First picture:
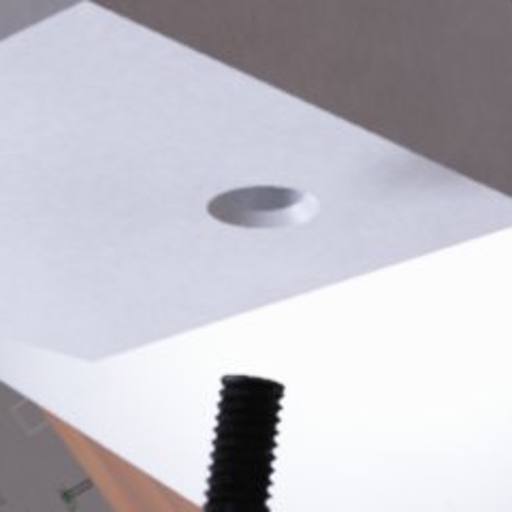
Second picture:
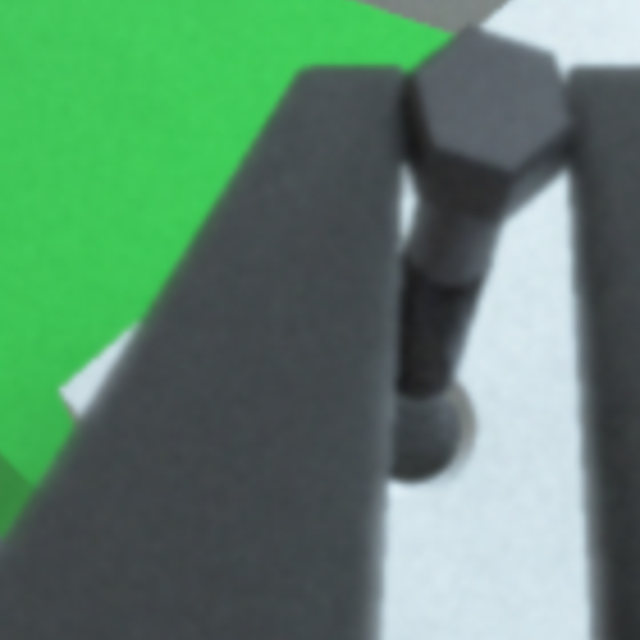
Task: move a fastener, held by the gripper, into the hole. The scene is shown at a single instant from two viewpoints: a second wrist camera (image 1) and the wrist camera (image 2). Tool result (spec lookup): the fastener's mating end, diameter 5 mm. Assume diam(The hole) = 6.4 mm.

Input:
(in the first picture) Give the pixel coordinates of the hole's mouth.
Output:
(262, 207)
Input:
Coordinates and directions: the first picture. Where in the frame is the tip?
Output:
(253, 380)
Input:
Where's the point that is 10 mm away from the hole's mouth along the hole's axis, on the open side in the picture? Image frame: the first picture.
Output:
(263, 345)
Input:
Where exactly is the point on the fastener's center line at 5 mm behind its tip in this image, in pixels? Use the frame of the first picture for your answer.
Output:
(242, 458)
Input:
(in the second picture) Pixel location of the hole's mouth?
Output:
(409, 427)
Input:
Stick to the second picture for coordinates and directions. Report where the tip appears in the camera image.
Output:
(416, 362)
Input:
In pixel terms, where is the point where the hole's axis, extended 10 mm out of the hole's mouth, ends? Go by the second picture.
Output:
(405, 374)
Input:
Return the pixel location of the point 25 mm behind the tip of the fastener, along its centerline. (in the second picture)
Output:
(478, 148)
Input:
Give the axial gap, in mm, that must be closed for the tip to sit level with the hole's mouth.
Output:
12 mm
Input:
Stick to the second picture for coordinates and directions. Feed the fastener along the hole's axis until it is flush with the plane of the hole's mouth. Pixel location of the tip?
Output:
(421, 429)
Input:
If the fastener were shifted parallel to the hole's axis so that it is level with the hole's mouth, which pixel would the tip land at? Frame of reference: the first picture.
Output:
(253, 206)
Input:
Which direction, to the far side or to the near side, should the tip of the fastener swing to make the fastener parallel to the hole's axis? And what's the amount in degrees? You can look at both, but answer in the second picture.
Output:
far side, 5°
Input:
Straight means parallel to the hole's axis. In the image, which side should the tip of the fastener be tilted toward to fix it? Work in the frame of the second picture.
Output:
Right
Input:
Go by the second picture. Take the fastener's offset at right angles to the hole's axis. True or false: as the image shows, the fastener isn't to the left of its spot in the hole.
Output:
True
